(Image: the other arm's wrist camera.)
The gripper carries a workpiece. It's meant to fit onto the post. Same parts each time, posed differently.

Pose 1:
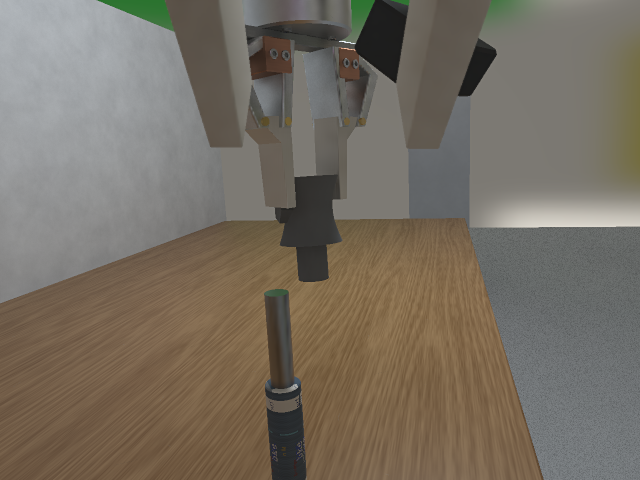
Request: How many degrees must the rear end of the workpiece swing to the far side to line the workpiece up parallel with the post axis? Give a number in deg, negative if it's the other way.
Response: -5
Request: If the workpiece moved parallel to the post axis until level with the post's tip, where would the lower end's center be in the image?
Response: (313, 280)
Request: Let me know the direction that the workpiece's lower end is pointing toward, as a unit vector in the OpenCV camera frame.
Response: [0.07, 0.99, 0.10]

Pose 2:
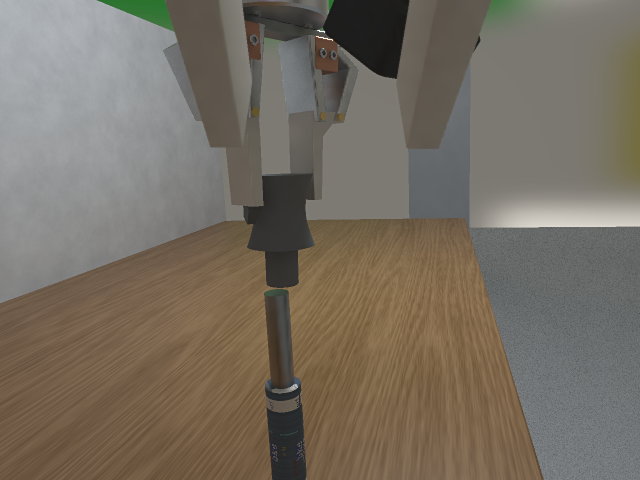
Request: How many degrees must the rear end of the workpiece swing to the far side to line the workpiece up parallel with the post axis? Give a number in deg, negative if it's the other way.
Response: -1
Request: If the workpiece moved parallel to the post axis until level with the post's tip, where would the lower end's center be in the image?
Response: (283, 290)
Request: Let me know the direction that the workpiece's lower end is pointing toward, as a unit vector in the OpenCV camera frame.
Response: [0.03, 0.99, 0.16]

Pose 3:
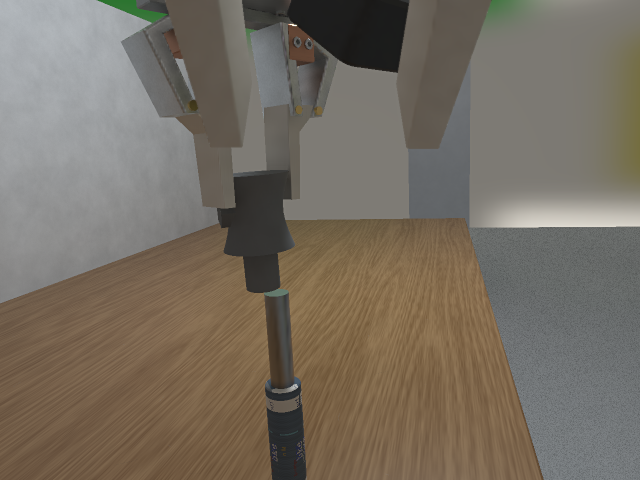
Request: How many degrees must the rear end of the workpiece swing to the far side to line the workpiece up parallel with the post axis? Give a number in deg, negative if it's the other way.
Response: 1
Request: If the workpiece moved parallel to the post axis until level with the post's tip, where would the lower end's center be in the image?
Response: (264, 298)
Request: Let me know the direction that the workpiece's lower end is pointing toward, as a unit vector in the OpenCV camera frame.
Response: [0.07, 0.98, 0.20]

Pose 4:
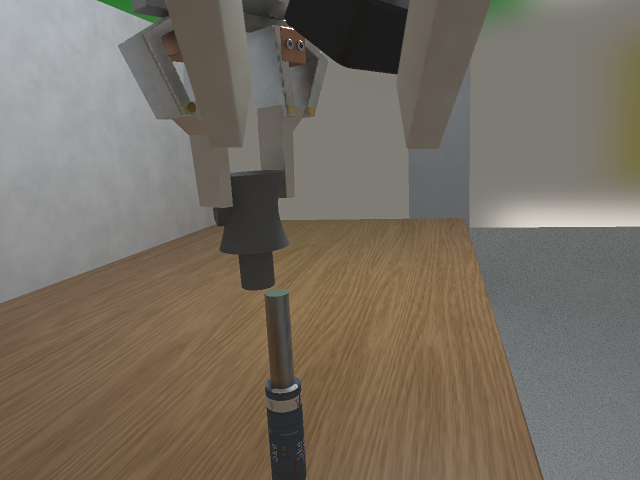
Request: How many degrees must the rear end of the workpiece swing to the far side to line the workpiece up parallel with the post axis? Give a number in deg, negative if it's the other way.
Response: 1
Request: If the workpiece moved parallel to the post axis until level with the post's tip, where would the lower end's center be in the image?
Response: (259, 296)
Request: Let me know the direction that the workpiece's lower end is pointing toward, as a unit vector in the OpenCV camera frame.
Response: [0.07, 0.98, 0.20]

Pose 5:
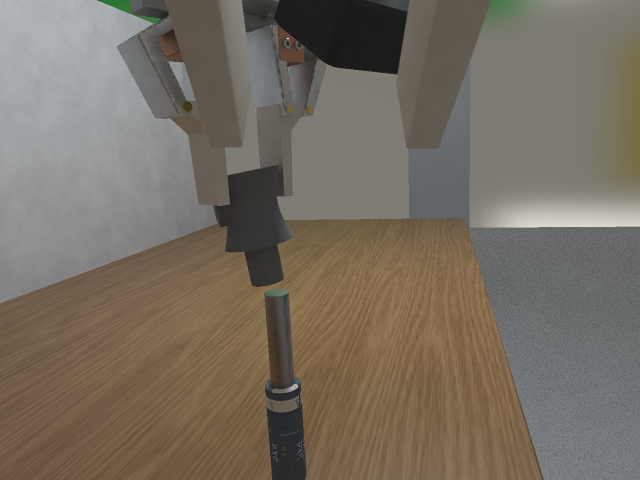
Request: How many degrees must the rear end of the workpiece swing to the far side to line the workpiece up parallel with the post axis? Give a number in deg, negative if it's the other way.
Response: -1
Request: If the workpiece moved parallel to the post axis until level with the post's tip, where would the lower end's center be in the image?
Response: (269, 294)
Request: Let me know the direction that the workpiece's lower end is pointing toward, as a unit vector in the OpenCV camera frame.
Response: [0.19, 0.97, 0.17]

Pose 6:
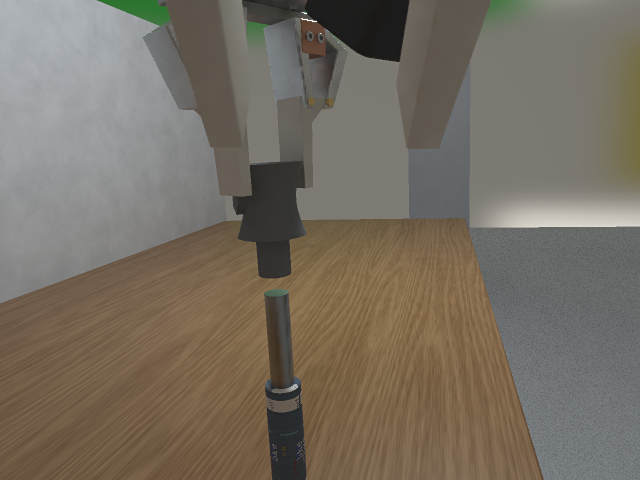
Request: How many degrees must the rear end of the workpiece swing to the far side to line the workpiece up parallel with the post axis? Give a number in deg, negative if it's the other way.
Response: 0
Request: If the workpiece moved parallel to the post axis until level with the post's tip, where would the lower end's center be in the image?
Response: (276, 292)
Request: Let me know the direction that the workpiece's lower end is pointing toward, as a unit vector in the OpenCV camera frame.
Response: [0.05, 0.98, 0.18]
